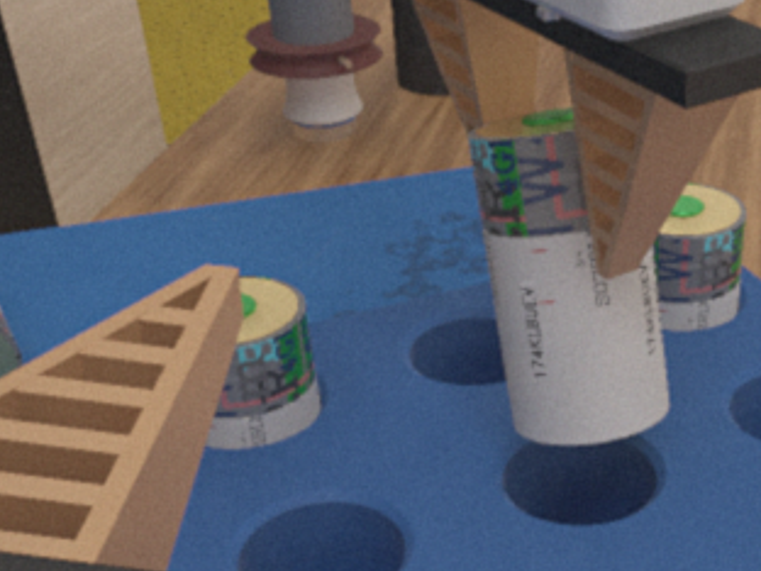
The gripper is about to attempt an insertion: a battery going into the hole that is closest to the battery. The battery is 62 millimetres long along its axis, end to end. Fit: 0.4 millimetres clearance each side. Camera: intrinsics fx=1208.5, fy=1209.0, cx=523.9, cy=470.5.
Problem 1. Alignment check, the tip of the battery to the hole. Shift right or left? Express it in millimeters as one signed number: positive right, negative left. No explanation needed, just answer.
-2.3
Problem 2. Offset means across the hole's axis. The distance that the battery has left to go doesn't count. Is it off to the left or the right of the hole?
right
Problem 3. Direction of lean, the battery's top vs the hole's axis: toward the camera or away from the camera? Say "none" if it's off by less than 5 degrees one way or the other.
Away
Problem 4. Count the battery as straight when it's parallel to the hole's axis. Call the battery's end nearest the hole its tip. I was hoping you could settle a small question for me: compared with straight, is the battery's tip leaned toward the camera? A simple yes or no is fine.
Yes
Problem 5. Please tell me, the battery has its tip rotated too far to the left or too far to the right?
Too far to the right.
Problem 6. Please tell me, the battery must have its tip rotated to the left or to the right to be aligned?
To the left.
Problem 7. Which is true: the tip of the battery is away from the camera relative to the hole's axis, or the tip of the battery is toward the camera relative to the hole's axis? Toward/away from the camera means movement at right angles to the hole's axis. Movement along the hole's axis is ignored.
Away
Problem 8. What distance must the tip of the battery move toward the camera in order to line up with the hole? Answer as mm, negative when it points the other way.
2.2
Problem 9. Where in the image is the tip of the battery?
(591, 414)
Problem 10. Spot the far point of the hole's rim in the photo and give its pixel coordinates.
(580, 425)
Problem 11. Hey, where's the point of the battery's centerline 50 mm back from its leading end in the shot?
(559, 177)
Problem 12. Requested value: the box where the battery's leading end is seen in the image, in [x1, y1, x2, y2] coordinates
[514, 386, 668, 446]
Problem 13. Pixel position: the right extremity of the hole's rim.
(657, 471)
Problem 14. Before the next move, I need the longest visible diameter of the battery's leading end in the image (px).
156 px
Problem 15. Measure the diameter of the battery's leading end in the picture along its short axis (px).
57 px
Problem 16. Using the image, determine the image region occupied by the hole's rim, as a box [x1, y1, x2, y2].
[502, 425, 656, 519]
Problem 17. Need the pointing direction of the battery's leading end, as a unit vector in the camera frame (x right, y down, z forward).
[0.15, 0.90, 0.40]
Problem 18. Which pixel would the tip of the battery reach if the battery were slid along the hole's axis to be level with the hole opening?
(590, 464)
